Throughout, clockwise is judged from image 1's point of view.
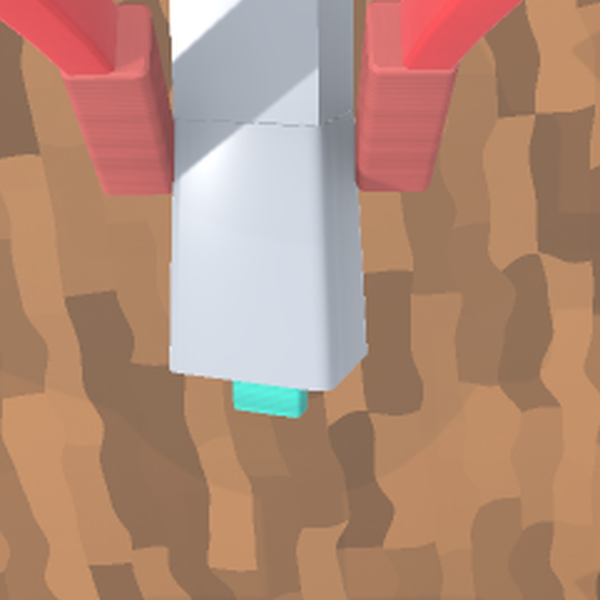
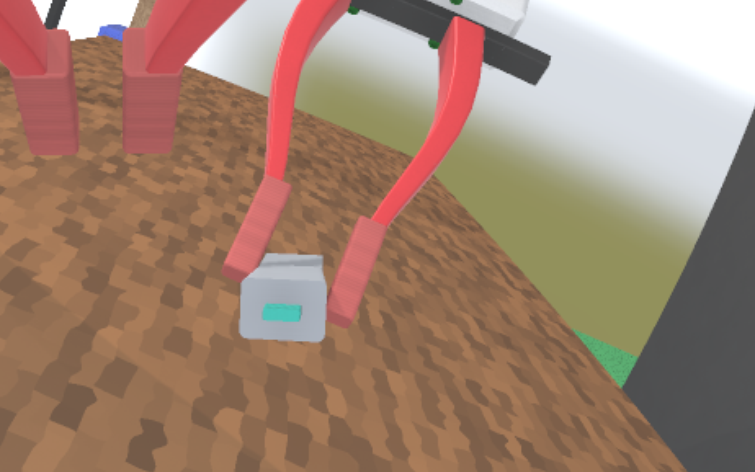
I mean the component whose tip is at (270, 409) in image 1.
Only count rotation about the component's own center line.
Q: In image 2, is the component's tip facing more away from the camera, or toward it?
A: Toward
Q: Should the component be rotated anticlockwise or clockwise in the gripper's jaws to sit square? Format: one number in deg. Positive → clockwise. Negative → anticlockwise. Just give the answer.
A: -21
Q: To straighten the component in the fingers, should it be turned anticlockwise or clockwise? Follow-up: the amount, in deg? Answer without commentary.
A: Anticlockwise, 21°
